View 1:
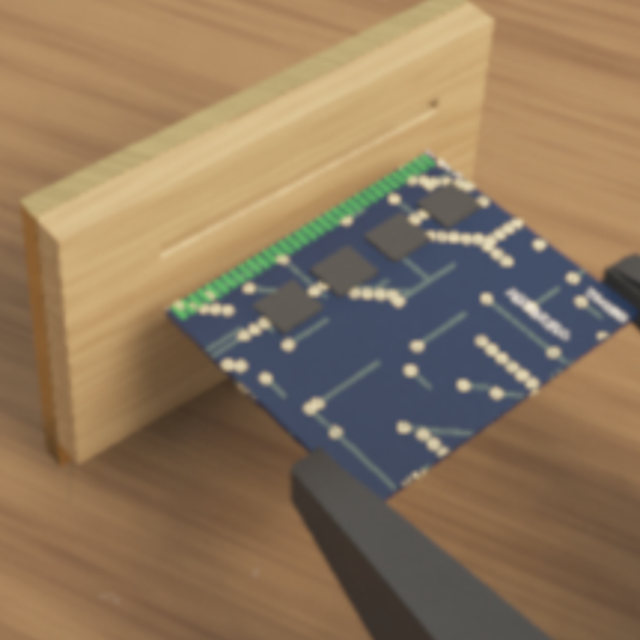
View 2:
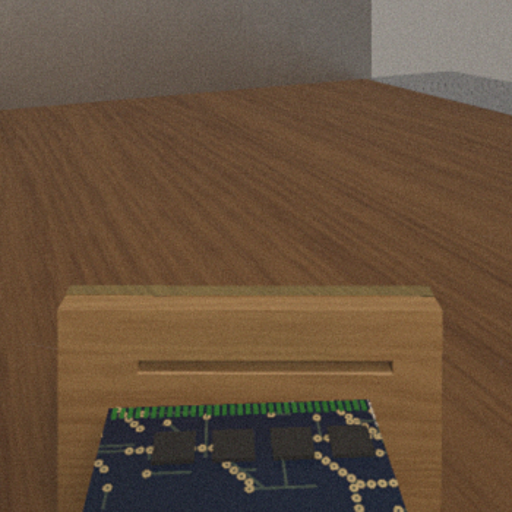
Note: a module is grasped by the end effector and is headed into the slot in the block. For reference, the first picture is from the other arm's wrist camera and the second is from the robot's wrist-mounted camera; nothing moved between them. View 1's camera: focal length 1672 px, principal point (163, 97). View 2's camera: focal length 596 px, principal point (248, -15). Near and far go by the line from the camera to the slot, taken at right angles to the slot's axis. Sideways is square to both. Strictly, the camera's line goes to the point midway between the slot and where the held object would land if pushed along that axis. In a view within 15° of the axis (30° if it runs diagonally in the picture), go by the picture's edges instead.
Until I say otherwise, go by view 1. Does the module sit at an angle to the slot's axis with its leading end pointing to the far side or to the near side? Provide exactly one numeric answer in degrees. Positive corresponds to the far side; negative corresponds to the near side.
-3
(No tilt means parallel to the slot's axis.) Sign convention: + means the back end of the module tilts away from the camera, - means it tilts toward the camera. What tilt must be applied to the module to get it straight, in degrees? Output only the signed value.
-3
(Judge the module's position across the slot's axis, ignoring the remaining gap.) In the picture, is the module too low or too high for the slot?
It's too low in the picture.
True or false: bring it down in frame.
False
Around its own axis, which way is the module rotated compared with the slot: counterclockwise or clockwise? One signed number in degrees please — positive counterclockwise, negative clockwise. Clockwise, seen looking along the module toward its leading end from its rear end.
0
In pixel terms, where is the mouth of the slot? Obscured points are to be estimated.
(305, 174)
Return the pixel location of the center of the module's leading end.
(301, 228)
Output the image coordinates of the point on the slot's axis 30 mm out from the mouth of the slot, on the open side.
(409, 262)
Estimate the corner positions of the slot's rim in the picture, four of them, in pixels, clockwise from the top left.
(162, 244), (437, 99), (436, 110), (162, 255)
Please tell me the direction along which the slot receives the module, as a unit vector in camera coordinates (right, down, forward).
[-0.58, -0.52, 0.63]
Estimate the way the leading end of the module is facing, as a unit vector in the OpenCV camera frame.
[-0.62, -0.52, 0.59]
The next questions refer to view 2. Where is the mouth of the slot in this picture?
(264, 367)
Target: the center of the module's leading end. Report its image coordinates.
(240, 405)
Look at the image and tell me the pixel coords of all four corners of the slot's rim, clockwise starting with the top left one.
(137, 361), (392, 362), (392, 373), (137, 372)
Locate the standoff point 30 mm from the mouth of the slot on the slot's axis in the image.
(268, 455)
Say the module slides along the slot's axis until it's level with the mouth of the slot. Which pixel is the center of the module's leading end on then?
(240, 387)
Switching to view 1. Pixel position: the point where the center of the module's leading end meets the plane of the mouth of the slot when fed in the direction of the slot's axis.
(278, 208)
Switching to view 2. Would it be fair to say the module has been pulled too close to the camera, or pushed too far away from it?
pushed
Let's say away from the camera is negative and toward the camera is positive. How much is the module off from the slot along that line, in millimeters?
-5.4 mm
